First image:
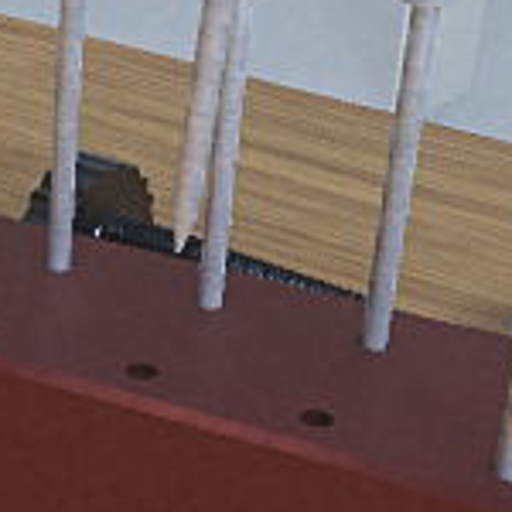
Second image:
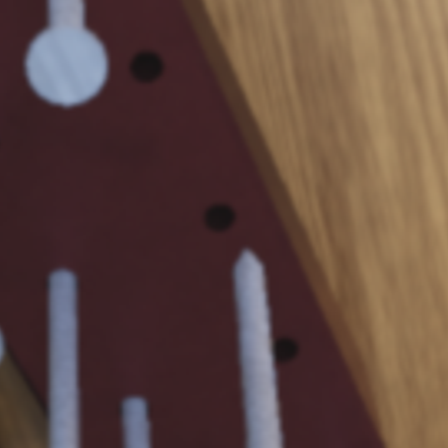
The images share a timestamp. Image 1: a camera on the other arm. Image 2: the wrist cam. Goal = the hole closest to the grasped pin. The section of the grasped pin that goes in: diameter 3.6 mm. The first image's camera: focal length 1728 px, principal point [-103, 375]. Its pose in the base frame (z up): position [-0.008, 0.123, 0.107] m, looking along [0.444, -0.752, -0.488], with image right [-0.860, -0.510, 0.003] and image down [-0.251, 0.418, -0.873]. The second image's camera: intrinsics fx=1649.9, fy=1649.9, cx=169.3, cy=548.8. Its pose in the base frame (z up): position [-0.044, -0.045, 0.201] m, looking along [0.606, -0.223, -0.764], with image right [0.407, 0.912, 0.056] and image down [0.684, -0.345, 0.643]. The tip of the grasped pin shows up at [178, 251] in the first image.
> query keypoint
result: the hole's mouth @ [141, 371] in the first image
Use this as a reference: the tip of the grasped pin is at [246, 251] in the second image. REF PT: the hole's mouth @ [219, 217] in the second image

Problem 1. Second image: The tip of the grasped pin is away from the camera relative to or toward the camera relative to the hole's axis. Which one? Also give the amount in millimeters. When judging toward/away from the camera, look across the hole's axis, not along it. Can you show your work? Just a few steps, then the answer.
The second image: leading end at [246, 251], hole at [219, 217]
The first image: leading end at [178, 251], hole at [141, 371]
Let g be the gap along the axis, d the offset away from the second image's camera, and s the offset to the right in the second image
s ≈ 2.9 mm
In the second image it looks 4.9 mm out along the axis: 0.49 g + 0.87 d - 0.01 s = 4.9
In the first image it looks 15.8 mm out along the axis: 0.88 g + 0.28 d - 0.39 s = 15.8
Solving: g = 21.2 mm, d = -6.3 mm
=> Toward, 6.3 mm

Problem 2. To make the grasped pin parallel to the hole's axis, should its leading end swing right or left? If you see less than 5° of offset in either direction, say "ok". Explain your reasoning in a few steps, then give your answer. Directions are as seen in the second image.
Leading end at [246, 251]
30 mm back along its center line: [257, 373]
If it were straight, that would be at [270, 381]
The difference has a component of 11.0 px left
At about 8.6 px/mm, that's 11.0 / 8.6 = 1.3 mm
Its tail end leans asin(1.3 / 30) = 2° that way, so its leading end points right
=> ok

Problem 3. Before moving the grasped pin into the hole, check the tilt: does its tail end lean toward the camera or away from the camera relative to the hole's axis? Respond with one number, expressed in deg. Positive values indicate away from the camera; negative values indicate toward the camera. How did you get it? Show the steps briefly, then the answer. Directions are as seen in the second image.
Leading end at [246, 251]
30 mm back along its center line: [257, 373]
If it were straight, that would be at [270, 381]
The difference has a component of 9.9 px toward the camera
At about 7.08 px/mm, that's 9.9 / 7.08 = 1.4 mm
Its tail end leans asin(1.4 / 30) = 3° that way, so its leading end points away from the camera
=> -3
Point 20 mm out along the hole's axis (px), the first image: [152, 239]
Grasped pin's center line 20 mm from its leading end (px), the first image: [201, 105]
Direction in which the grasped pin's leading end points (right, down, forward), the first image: [-0.07, 0.87, 0.49]
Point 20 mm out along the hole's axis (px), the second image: [231, 290]
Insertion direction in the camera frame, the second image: [-0.06, -0.64, 0.76]
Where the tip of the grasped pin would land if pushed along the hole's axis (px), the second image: [232, 175]
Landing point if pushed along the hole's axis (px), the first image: [165, 394]

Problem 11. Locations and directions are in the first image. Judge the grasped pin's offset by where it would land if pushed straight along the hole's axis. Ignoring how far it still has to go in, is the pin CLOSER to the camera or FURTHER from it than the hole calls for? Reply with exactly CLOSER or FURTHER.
CLOSER
